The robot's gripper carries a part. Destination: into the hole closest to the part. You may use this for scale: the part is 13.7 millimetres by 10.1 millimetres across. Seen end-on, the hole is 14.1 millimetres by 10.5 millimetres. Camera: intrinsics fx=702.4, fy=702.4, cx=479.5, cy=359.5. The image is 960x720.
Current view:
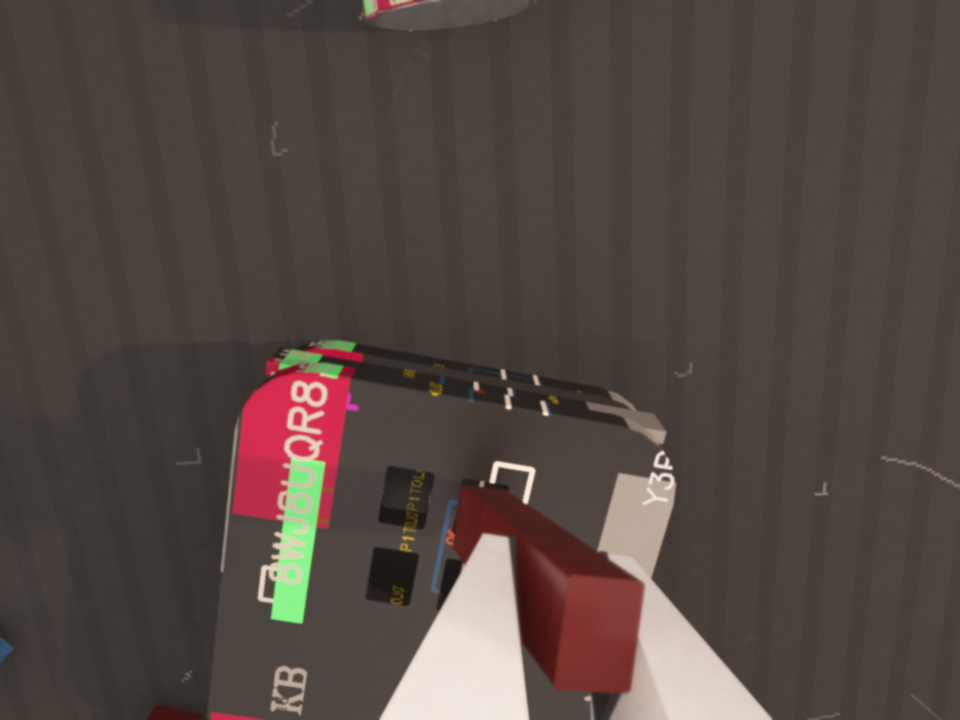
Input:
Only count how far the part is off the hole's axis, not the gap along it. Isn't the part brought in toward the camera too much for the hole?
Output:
Yes

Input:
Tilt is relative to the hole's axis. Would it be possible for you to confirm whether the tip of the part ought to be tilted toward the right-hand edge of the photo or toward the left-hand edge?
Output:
It ought to be tilted toward the right-hand edge.

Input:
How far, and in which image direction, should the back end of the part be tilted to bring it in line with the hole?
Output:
12° to the left

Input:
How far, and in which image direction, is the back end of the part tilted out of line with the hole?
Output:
12° to the right

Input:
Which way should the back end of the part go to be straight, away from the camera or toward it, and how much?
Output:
Away from the camera, 17 degrees.

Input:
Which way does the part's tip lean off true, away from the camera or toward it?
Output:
Away

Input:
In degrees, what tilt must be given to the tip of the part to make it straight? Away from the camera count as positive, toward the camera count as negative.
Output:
-17°
